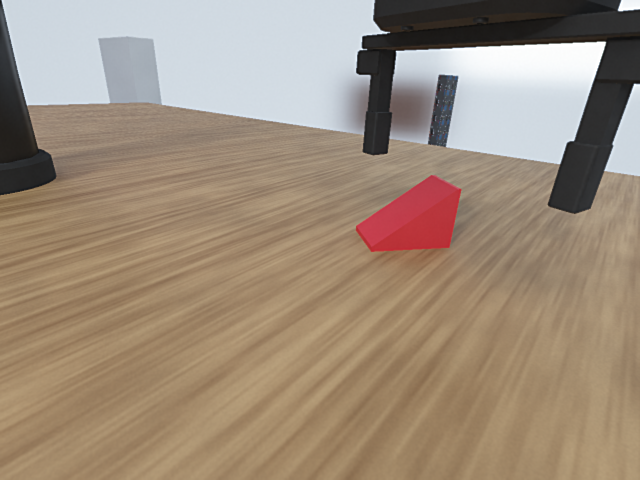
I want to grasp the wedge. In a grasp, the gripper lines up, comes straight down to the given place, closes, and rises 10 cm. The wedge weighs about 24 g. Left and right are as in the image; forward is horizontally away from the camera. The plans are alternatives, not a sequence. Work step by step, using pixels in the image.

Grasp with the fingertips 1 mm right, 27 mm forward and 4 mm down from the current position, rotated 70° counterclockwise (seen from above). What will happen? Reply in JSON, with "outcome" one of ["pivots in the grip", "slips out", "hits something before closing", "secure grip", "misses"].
Open fingertips: [347, 170] and [509, 168]
Their height above the table: 42 mm
Way in: clear.
Between the pads: nothing. They close 8 mm short of it.
Answer: {"outcome": "misses"}

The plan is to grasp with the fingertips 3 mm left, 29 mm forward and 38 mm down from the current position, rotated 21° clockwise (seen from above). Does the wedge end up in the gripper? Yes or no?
Open fingertips: [385, 200] and [460, 263]
Their height above the table: 8 mm
Way in: clear.
The fingers overlap it by 20 mm from their tips.
Width at the pads: 29 mm
Once gripped, the pads press on it head-on.
Weight: about 24 g
Center of mass: [413, 219], 1 mm horizontally from the middle of where it's gripped
The pads can hold that.
Answer: Yes
